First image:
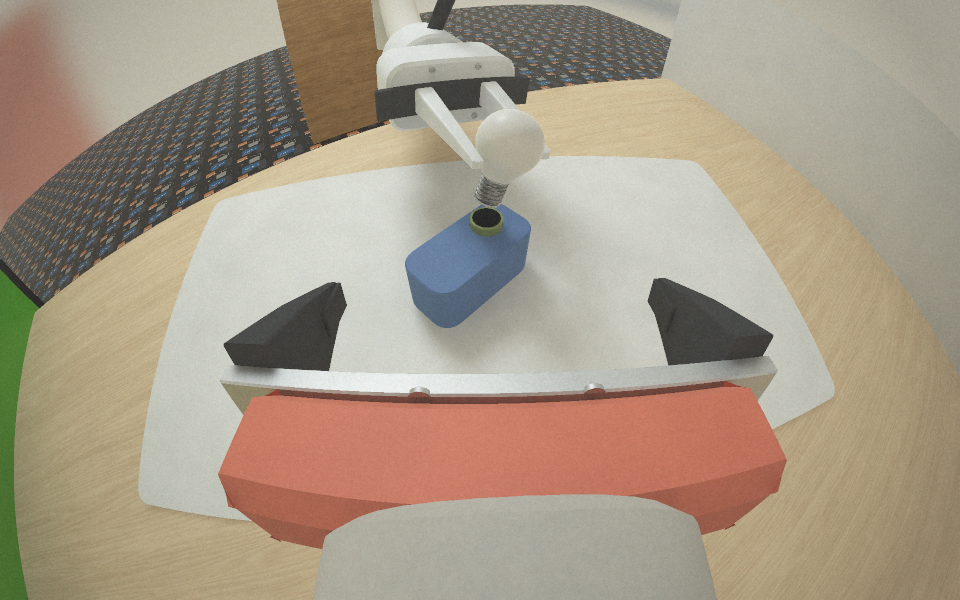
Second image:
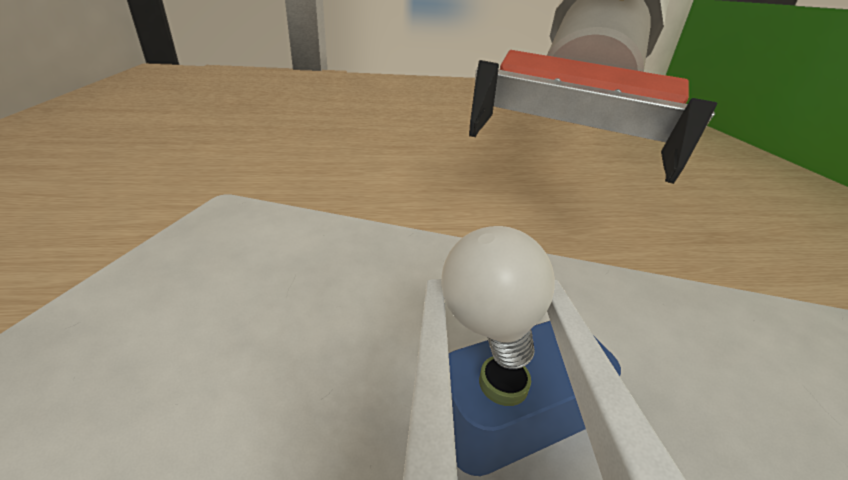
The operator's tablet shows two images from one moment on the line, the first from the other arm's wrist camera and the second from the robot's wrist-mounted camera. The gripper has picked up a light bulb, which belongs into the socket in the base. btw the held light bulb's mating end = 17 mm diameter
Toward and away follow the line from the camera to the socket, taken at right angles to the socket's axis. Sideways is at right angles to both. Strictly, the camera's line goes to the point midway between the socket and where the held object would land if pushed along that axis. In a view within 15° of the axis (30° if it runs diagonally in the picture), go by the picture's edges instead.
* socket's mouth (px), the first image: (486, 217)
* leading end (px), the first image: (486, 200)
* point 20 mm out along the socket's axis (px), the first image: (487, 192)
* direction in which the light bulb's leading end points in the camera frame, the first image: [-0.31, 0.67, 0.68]
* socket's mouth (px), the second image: (506, 374)
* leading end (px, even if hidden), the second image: (513, 351)
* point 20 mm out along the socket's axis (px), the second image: (515, 341)
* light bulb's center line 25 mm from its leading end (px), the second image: (503, 308)
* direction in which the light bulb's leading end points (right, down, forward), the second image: [0.28, 0.78, 0.57]
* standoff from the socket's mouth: 14.2 mm
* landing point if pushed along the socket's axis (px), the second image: (506, 374)
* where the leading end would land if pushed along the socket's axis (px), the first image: (486, 217)
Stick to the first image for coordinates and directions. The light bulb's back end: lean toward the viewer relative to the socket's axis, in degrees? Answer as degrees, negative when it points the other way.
-11
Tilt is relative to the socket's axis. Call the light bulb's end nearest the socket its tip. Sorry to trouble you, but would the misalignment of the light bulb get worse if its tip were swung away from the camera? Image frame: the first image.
No
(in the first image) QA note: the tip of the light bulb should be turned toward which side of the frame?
Right
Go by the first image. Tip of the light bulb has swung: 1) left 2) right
1
